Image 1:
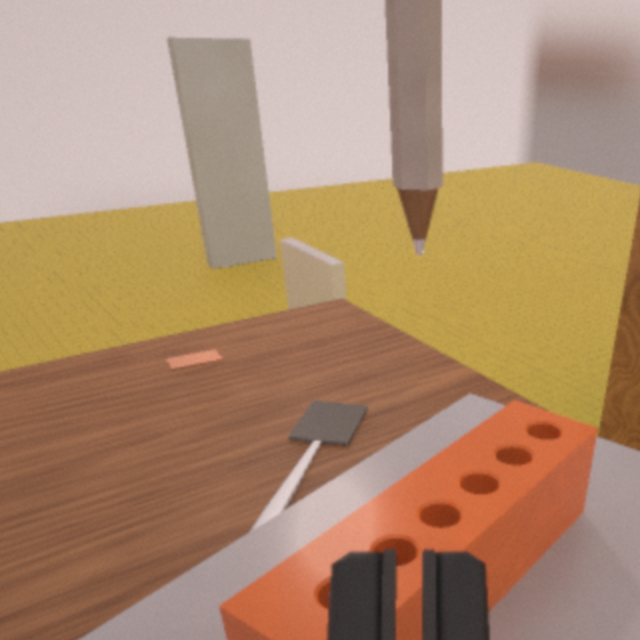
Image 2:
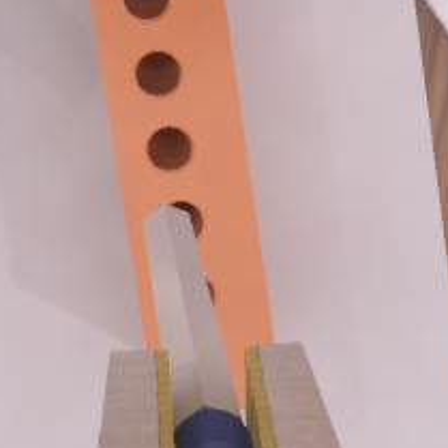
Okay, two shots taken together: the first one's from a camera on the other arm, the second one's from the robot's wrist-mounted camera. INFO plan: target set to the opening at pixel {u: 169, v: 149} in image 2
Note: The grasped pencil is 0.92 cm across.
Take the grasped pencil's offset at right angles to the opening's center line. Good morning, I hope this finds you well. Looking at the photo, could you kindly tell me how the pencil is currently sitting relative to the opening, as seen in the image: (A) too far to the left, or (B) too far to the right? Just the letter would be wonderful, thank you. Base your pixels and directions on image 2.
A
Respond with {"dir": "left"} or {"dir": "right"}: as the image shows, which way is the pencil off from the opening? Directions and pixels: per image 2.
{"dir": "left"}
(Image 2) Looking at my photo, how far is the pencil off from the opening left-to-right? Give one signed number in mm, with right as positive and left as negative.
-2.3 mm
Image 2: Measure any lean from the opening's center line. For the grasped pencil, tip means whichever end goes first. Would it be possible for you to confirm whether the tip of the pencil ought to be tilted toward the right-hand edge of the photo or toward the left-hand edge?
It ought to be tilted toward the right-hand edge.
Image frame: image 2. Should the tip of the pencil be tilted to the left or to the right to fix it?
The tip should be tilted to the right.
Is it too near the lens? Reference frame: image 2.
Yes
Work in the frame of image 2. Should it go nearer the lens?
No
